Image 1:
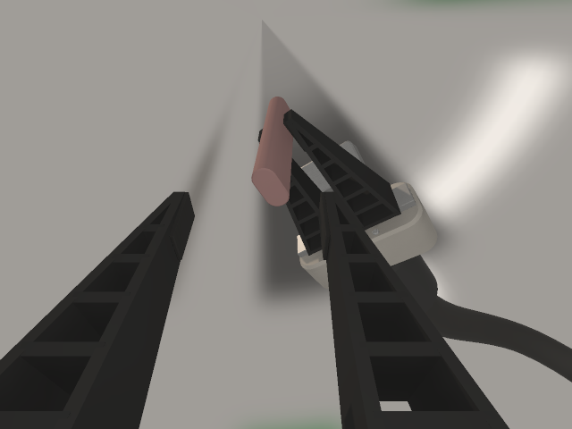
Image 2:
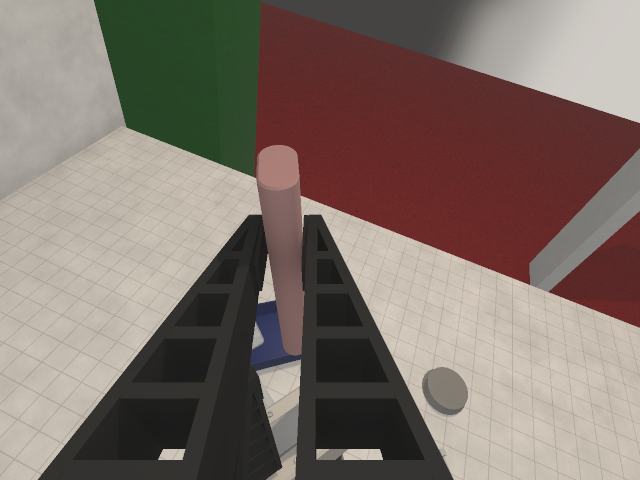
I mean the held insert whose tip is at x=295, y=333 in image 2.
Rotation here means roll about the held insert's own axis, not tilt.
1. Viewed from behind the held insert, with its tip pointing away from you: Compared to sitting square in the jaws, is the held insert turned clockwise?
No

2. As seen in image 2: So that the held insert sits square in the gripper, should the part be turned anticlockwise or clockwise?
Clockwise

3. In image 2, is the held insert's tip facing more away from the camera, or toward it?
Away

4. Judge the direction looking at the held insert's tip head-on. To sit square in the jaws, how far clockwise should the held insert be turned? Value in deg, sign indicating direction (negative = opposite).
-6

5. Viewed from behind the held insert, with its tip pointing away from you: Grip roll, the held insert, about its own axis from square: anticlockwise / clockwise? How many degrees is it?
6° anticlockwise
